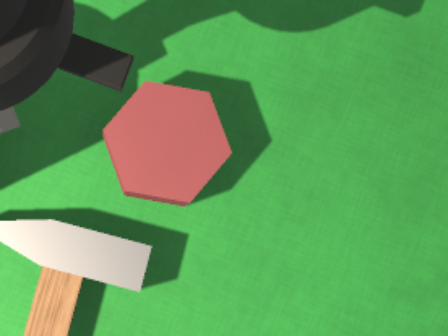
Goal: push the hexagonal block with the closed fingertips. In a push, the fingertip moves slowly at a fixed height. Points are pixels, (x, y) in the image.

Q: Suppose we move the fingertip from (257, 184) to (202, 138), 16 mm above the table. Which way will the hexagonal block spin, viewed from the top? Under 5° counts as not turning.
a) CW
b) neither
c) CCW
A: c
